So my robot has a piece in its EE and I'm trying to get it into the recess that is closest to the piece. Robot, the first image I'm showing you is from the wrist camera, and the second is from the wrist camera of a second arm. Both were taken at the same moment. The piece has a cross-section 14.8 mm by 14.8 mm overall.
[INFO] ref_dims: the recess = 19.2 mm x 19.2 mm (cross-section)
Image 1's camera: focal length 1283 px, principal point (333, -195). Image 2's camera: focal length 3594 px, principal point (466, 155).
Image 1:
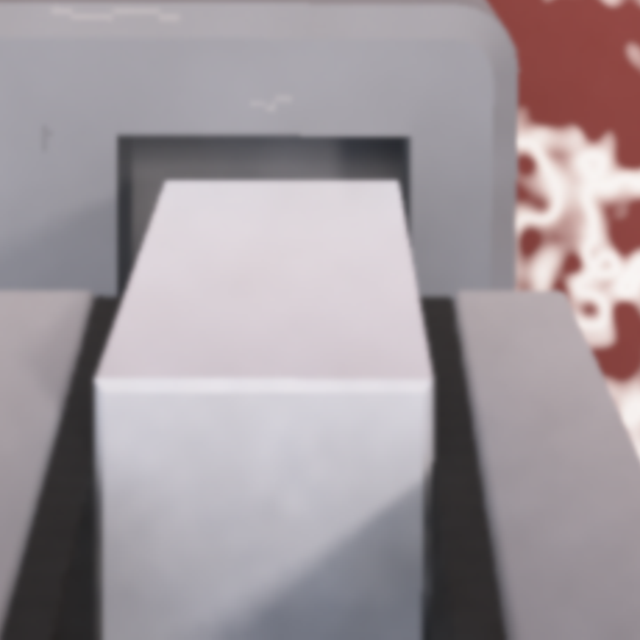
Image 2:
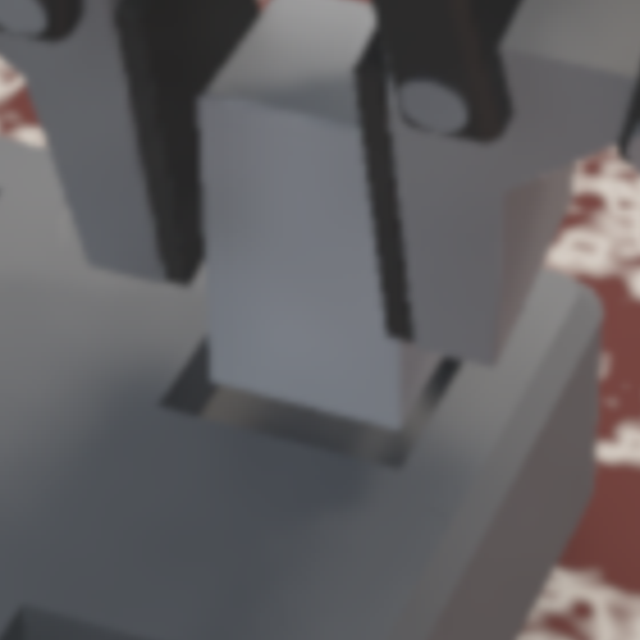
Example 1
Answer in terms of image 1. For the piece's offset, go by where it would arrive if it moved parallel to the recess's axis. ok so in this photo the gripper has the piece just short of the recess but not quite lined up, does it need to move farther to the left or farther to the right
farther to the left
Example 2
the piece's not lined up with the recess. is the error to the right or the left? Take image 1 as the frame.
to the right
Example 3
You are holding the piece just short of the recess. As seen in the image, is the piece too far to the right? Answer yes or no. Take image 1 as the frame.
Yes
